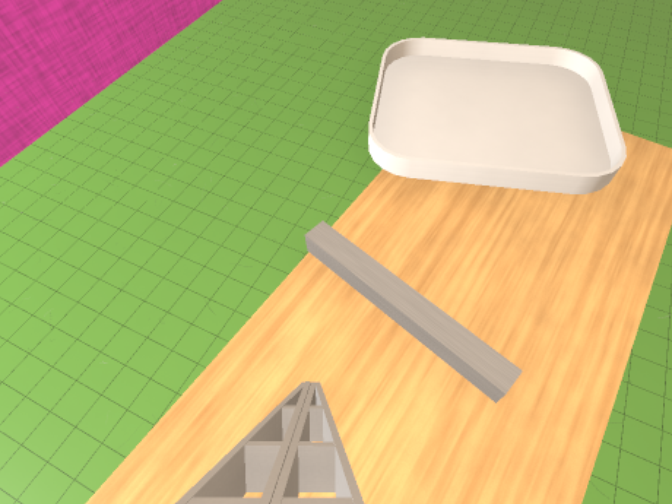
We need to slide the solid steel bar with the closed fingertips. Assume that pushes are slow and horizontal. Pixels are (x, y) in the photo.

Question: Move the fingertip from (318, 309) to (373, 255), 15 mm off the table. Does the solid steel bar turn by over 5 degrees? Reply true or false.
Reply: true
